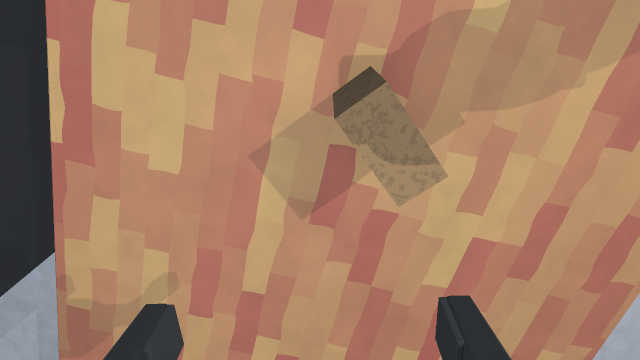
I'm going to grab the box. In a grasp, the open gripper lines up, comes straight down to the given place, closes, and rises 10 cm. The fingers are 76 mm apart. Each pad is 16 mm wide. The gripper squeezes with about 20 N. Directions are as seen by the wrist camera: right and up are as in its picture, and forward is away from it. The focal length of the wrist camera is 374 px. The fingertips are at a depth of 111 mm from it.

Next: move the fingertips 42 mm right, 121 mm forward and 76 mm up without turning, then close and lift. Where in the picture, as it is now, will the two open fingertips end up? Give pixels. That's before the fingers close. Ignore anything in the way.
(319, 127) and (443, 122)

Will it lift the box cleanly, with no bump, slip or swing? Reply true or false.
true

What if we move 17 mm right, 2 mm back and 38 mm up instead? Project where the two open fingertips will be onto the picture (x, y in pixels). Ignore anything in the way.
(235, 197) and (498, 187)

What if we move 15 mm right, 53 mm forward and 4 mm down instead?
(259, 285) and (433, 280)

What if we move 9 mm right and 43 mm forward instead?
(239, 284) and (425, 278)

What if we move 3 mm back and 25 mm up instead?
(176, 240) and (439, 231)

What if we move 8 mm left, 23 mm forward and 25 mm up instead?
(180, 229) and (392, 221)

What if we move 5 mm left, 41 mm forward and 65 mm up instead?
(204, 126) and (391, 117)
